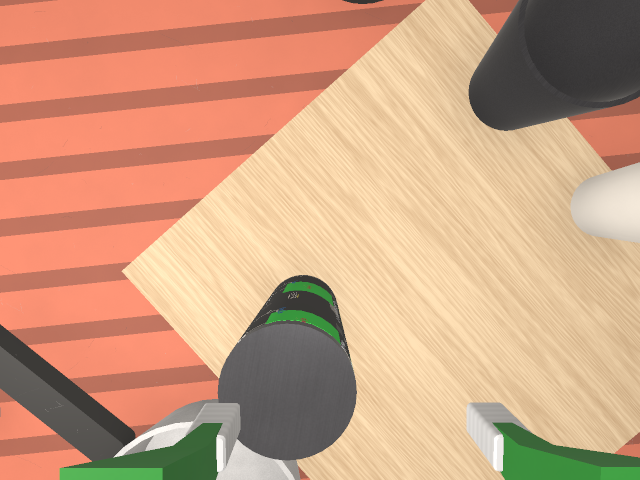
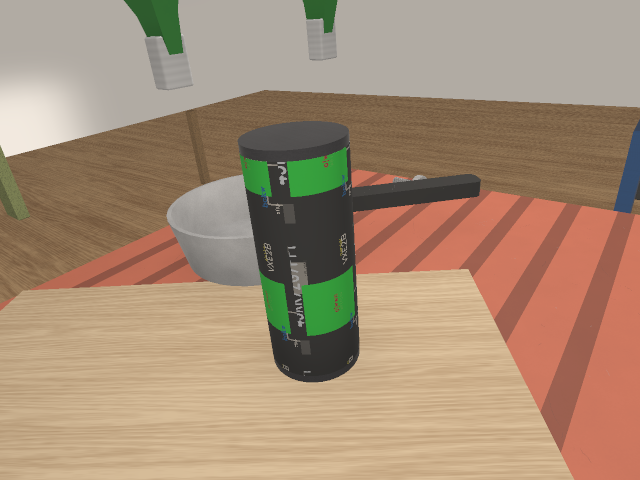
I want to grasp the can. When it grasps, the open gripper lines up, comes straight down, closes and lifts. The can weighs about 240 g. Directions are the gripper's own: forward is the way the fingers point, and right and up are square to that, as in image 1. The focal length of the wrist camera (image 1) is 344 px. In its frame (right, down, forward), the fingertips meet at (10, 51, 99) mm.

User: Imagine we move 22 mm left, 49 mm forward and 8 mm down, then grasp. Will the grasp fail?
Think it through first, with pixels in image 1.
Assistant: Open fingertips: (215, 373) and (366, 373)
Their height above the table: 117 mm
Way in: clear.
The fingers overlap it by 17 mm from their tips.
Width at the pads: 52 mm
Once gripped, the pads press on it head-on.
Weight: about 240 g
Center of mass: (297, 336), 1 mm horizontally from the middle of where it's gripped
The pads can hold that.
Answer: No.
